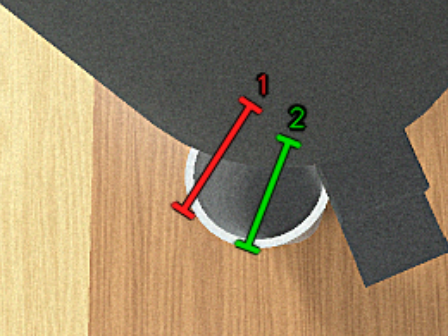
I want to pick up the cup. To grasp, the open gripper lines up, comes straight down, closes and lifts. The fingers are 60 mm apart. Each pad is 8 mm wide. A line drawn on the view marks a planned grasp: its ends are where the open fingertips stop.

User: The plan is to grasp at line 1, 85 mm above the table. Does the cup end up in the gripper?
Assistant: No
